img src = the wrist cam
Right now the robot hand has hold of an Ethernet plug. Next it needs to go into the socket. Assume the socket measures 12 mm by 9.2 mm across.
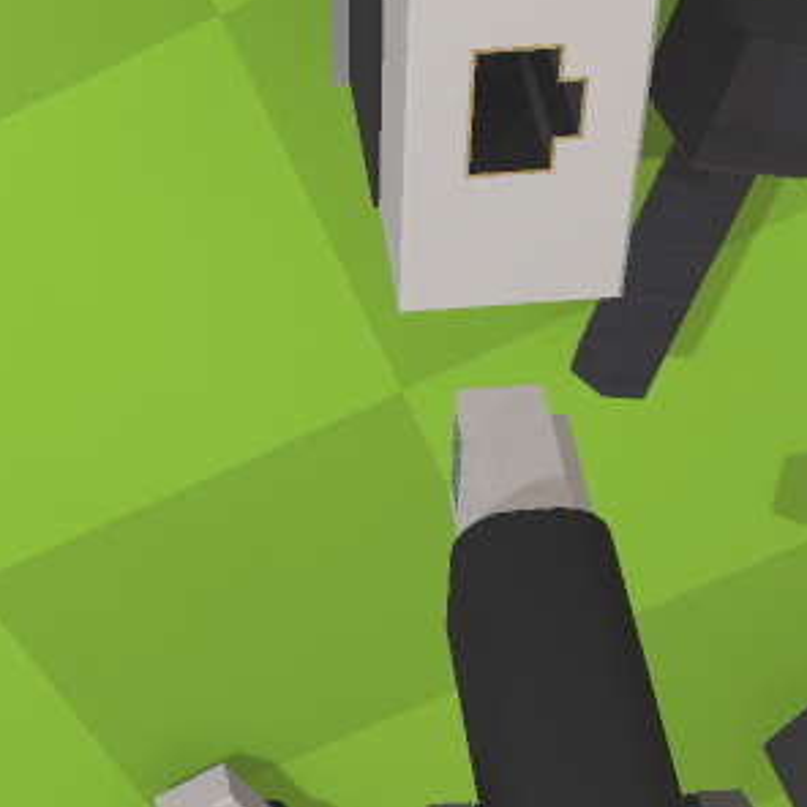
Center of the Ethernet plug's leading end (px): (494, 440)
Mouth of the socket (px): (513, 112)
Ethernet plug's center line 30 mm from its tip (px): (562, 740)
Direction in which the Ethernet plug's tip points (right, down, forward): [-0.07, -0.72, 0.69]
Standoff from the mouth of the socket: 27.8 mm
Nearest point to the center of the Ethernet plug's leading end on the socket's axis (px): (573, 326)
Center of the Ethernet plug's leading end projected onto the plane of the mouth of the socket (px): (445, 223)
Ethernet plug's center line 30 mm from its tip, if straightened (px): (562, 740)
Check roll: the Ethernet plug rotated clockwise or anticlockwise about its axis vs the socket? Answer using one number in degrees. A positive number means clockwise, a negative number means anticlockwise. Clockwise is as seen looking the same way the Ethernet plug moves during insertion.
0
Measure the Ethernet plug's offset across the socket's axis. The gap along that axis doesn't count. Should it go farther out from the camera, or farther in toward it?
Farther in toward the camera, 9.4 mm.
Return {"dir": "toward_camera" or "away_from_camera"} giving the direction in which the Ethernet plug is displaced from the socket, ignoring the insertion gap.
{"dir": "away_from_camera"}
